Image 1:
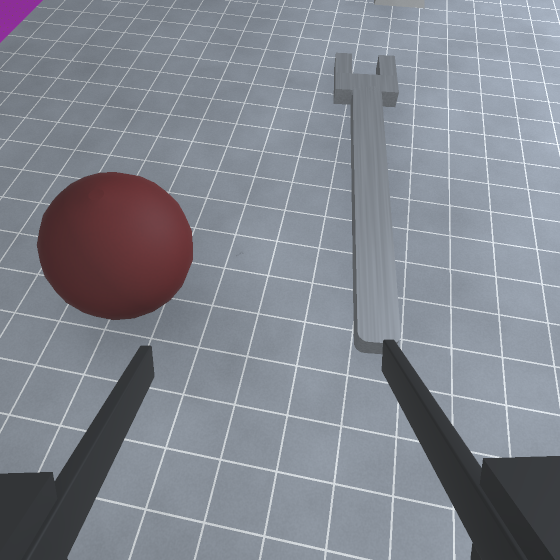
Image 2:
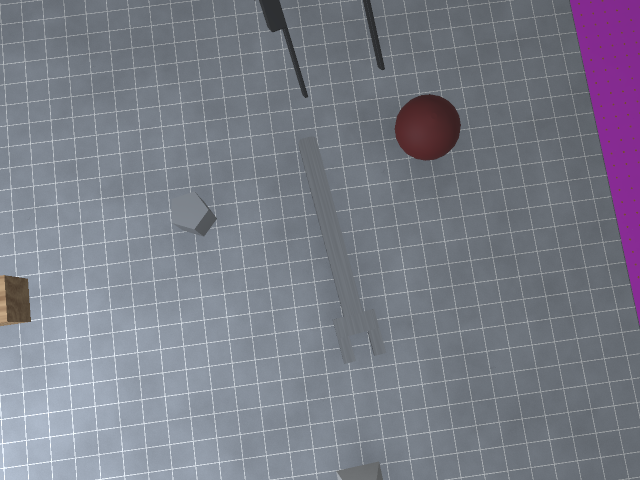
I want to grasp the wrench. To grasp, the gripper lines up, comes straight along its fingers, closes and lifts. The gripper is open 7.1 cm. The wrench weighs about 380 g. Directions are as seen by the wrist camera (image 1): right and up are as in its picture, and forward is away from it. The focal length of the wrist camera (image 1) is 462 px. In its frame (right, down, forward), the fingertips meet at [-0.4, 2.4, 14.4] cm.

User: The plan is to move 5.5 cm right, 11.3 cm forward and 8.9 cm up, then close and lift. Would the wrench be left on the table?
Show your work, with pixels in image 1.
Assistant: Open fingertips: [309, 163] and [436, 161]
Their height above the table: 0.8 cm
Way in: clear.
The fingers overlap it by 1.0 cm from their tips.
Width at the pads: 1.9 cm
Once gripped, the pads press on it about 5° from head-on.
Weight: about 380 g
Center of mass: [368, 158]
The pads can hold that.
Answer: No

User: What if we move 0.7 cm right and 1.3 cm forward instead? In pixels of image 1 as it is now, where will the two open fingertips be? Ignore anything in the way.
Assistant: [184, 353] and [393, 348]
